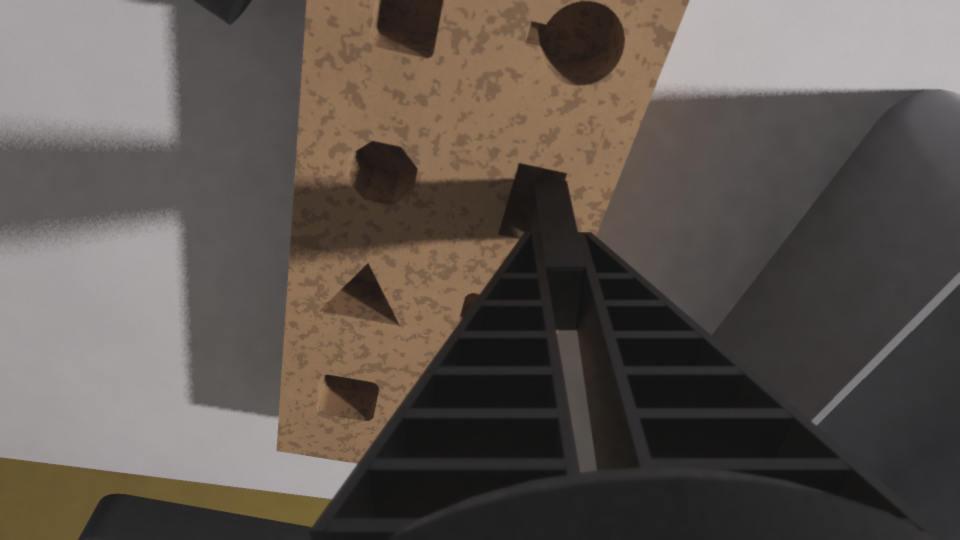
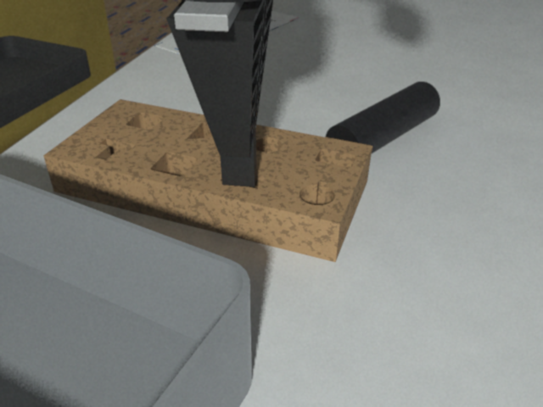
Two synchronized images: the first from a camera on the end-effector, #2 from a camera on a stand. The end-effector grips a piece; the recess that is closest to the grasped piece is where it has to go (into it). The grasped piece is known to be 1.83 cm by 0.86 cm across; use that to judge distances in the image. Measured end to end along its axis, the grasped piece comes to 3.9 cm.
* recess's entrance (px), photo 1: [531, 205]
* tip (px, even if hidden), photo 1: [548, 209]
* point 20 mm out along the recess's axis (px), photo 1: [535, 247]
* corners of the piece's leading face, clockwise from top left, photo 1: [536, 181], [564, 181], [559, 235], [532, 235]
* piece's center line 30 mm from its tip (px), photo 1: [558, 277]
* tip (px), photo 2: [239, 182]
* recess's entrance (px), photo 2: [242, 178]
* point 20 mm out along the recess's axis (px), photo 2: [242, 148]
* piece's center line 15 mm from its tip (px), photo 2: [238, 159]
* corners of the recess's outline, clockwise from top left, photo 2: [229, 168], [265, 176], [257, 188], [219, 180]
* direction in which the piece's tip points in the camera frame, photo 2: [0.00, 0.79, 0.61]
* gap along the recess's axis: 0.3 mm
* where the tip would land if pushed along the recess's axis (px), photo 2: [239, 182]
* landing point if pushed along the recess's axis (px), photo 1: [547, 208]
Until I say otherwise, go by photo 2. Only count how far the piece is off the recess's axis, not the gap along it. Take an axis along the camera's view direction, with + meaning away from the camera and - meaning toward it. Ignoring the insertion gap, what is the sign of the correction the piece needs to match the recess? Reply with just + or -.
+
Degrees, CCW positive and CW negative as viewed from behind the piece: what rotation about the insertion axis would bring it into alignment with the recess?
-13°
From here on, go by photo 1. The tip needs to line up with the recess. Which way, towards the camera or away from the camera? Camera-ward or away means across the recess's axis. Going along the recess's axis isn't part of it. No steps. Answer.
towards
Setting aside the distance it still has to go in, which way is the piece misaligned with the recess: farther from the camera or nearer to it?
Farther
